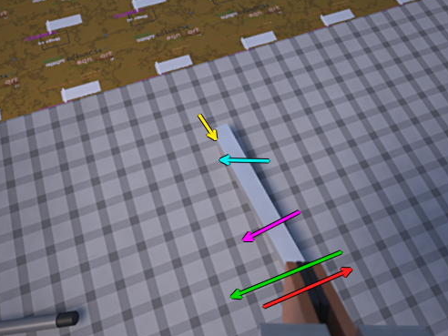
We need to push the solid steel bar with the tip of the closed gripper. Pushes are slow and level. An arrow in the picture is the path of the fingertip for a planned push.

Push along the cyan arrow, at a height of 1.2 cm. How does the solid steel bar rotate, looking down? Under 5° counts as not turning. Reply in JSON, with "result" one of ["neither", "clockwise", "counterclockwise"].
{"result": "counterclockwise"}
